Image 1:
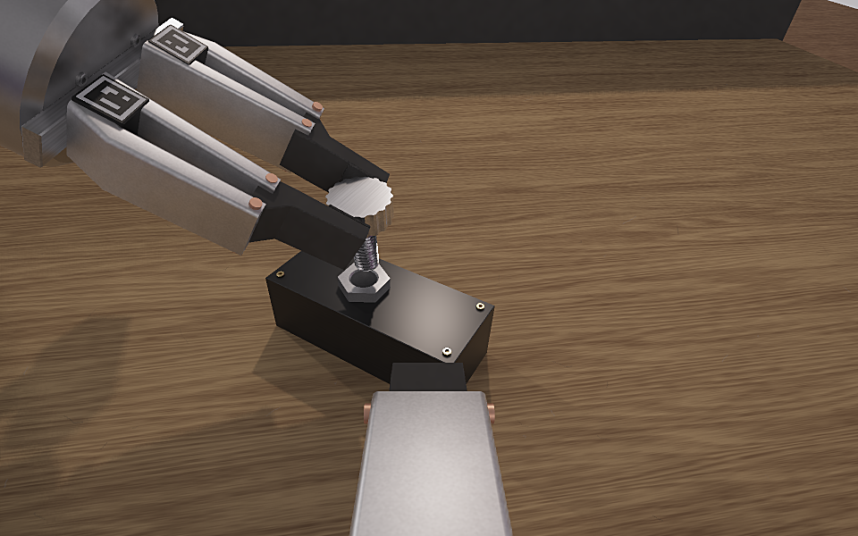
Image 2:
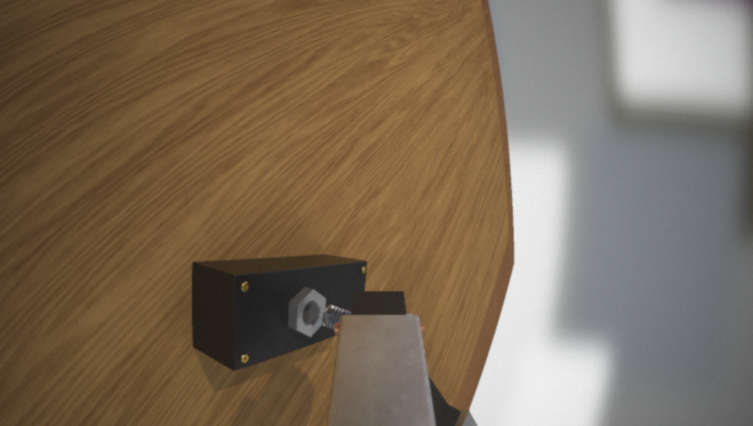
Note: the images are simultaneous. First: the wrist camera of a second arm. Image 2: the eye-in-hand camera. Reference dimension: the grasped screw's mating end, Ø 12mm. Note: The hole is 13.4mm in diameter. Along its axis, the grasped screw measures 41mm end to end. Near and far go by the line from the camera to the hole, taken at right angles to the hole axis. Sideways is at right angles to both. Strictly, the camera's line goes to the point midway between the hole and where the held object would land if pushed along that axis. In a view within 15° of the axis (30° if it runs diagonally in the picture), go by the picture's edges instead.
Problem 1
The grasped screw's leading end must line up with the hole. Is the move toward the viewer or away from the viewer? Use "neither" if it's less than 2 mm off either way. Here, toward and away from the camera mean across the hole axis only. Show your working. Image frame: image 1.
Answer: Image 1: leading end at (367, 263), hole at (363, 277)
Image 2: leading end at (328, 315), hole at (311, 313)
Let g be the gap along the axis, d the offset away from image 1's camera, and s the offset to the right in image 1
s ≈ 1.9 mm
In image 1 it looks 6.9 mm out along the axis: 0.76 g + 0.65 d = 6.9
In image 2 it looks 8.3 mm out along the axis: 0.8 g - 0.51 d + 0.32 s = 8.3
Solving: g = 9.4 mm, d = -0.4 mm
Answer: neither
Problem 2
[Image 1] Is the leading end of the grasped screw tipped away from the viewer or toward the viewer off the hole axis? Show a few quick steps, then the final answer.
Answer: If it were straight, the grasped screw would be seen about 51° from end-on
It's seen about 45° from end-on
Its rear end leans 51 - 45 = 6° toward the viewer, so its leading end points away from the viewer
Answer: Away
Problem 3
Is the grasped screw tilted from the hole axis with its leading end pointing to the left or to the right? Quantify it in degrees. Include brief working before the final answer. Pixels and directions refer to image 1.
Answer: Leading end at (367, 263)
30 mm back along its center line: (361, 216)
If it were straight, that would be at (364, 211)
The difference has a component of 2.8 px to the left
At about 2.24 px/mm, that's 2.8 / 2.24 = 1.2 mm
Its rear end leans asin(1.2 / 30) = 2° that way, so its leading end points to the right
Answer: Right, 2 degrees
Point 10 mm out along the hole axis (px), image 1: (362, 262)
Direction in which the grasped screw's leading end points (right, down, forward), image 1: [0.00, 0.68, 0.73]
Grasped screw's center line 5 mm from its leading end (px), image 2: (336, 318)
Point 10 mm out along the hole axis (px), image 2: (327, 317)
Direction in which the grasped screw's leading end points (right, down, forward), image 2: [-0.87, -0.18, 0.47]
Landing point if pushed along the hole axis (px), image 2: (314, 311)
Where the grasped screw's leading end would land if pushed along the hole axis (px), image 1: (367, 278)
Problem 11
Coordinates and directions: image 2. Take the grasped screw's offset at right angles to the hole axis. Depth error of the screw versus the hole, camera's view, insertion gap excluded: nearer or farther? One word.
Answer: farther
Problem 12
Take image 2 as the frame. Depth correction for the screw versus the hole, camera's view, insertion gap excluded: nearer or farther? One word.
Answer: nearer
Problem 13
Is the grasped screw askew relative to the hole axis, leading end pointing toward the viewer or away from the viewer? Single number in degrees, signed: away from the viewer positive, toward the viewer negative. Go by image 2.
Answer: -4
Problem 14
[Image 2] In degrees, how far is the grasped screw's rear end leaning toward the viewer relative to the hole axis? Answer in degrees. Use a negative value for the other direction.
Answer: -4
